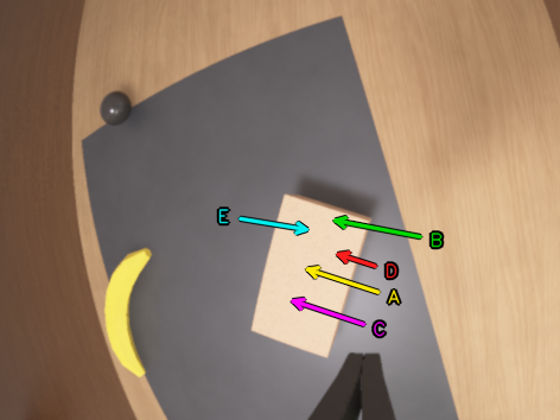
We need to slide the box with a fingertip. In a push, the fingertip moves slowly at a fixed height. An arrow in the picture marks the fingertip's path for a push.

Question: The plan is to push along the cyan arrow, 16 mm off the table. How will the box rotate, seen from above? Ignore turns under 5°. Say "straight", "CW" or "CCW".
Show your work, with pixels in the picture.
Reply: The push goes from (240, 218) to (306, 229).
In the picture, it goes mostly right.
The center of mass is at (310, 274).
The push's line passes above the center of mass.
Pushing right, above the center of mass, turns it clockwise.
Answer: CW
